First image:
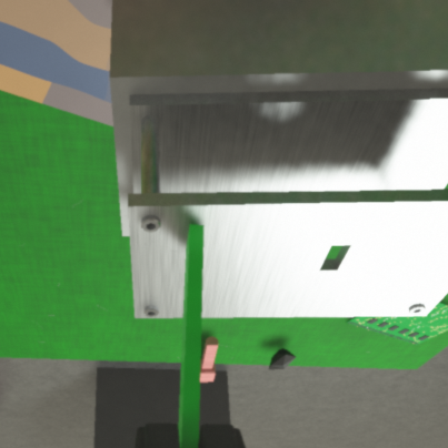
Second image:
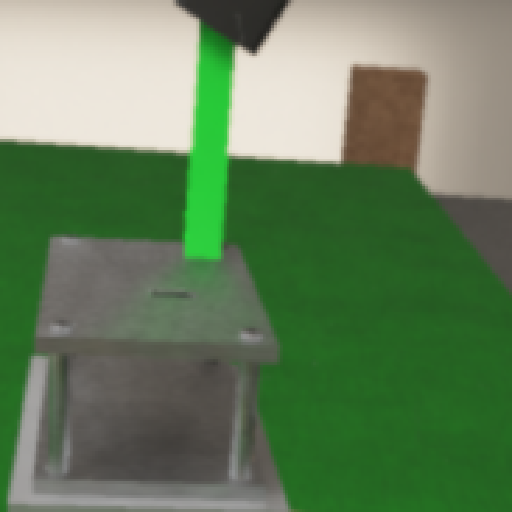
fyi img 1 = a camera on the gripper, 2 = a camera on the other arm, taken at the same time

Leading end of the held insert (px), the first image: (194, 237)
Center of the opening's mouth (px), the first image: (334, 258)
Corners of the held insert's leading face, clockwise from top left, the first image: (189, 224), (204, 225), (199, 250), (185, 249)
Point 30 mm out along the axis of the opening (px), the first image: (350, 355)
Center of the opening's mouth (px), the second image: (172, 293)
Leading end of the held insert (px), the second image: (202, 256)
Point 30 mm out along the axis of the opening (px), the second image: (179, 172)
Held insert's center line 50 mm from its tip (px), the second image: (215, 69)
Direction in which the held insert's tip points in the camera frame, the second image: [-0.07, 0.96, 0.29]
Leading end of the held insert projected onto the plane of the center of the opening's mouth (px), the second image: (202, 257)
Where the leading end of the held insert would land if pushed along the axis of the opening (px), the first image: (194, 236)
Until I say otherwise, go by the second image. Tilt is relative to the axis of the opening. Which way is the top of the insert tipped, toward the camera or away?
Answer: away
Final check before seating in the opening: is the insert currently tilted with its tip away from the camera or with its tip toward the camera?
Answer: It is tilted with its tip 4° toward the camera.
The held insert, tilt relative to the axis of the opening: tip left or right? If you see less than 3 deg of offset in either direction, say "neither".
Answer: neither
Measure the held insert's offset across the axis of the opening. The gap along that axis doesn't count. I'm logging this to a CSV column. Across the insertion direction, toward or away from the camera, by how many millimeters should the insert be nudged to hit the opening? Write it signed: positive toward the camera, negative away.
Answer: 40.0
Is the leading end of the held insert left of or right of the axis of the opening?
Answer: Right
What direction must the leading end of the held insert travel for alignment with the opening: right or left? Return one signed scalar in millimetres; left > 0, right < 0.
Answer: 7.0
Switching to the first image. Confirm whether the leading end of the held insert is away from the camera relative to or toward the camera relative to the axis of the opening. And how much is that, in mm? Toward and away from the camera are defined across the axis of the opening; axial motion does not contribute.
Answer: Toward, 19.8 mm
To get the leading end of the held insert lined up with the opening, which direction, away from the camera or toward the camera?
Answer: Away
